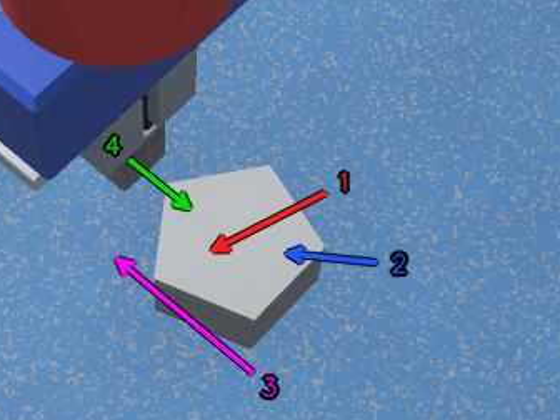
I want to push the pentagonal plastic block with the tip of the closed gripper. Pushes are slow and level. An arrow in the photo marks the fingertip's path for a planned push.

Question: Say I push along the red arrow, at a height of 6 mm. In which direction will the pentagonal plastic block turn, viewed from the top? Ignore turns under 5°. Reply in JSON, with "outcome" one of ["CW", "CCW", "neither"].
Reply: {"outcome": "CCW"}
